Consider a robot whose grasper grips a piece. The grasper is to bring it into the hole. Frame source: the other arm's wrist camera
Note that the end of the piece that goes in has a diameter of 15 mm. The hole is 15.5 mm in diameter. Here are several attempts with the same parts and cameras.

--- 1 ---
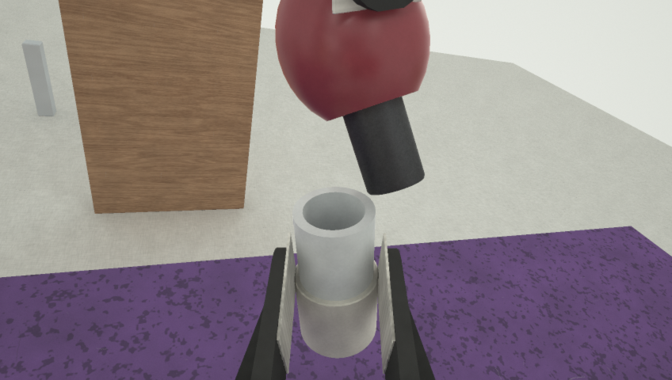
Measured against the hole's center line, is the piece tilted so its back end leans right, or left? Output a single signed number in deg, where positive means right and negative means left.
-19

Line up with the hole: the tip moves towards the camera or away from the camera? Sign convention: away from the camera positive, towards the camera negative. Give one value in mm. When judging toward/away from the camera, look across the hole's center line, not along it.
-6.1

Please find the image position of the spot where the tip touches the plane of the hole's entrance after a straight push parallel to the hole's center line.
[395, 196]

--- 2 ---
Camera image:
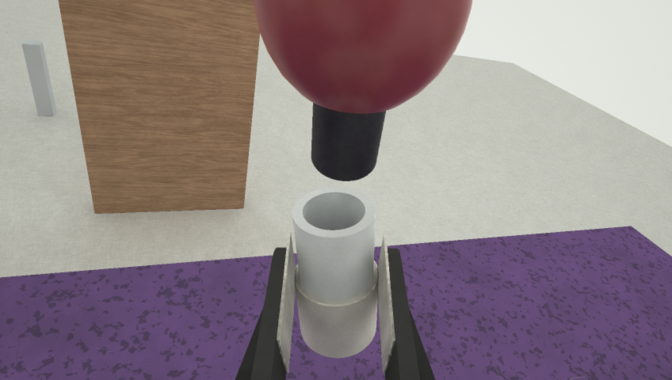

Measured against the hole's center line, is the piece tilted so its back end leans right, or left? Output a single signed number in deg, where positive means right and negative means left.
6

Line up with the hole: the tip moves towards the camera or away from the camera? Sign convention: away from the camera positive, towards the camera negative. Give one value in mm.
-1.4

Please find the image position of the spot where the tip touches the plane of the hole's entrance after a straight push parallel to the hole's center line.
[344, 206]

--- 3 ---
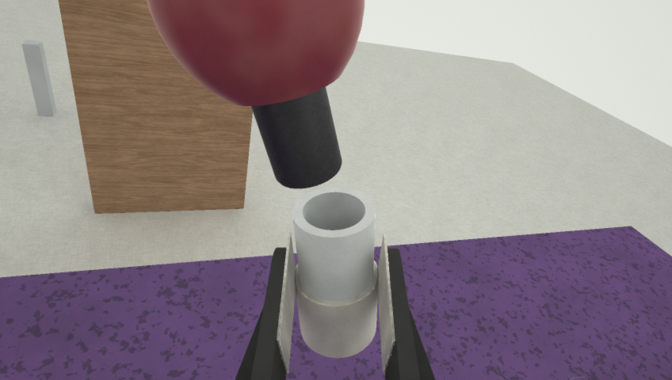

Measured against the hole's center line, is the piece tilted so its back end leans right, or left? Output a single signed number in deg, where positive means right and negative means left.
-10

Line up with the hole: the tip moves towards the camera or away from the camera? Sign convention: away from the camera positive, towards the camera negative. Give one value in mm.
2.8

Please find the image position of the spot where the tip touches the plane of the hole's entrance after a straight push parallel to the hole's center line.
[312, 218]

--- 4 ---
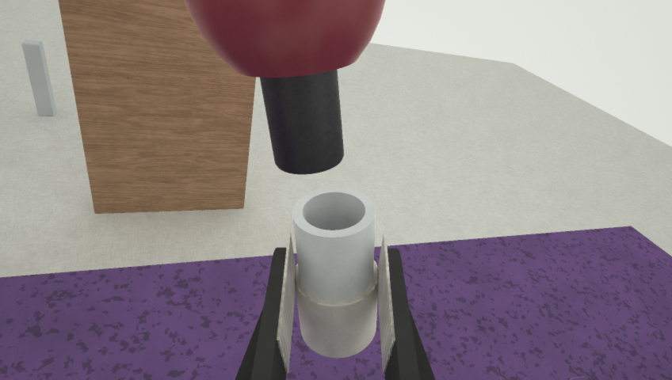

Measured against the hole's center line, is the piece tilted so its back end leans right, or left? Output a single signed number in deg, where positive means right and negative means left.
-3

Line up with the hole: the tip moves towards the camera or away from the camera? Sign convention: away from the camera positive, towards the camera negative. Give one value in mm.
2.8

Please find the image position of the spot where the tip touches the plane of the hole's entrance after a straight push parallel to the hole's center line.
[314, 218]

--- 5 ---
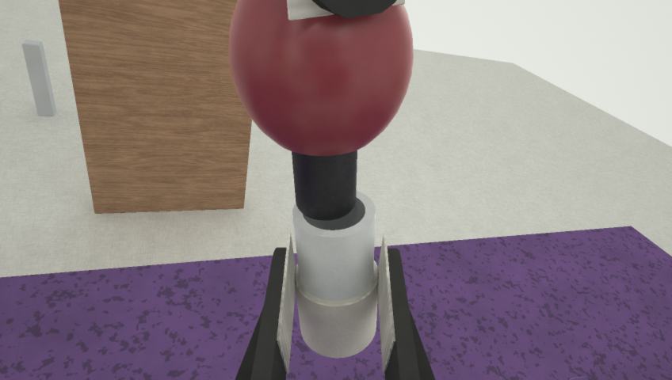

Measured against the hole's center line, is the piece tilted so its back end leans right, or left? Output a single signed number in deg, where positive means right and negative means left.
1

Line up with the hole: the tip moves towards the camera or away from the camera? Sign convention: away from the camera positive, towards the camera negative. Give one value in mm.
-2.8

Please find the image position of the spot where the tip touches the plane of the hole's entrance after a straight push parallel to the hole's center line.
[326, 203]

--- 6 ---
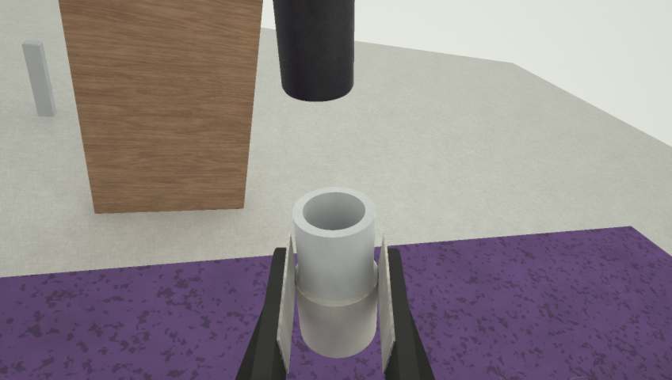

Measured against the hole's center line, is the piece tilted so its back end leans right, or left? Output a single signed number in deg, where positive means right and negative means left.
1

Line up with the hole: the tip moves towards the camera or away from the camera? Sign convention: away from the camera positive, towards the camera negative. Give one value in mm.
-3.7

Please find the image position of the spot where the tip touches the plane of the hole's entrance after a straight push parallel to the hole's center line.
[324, 201]
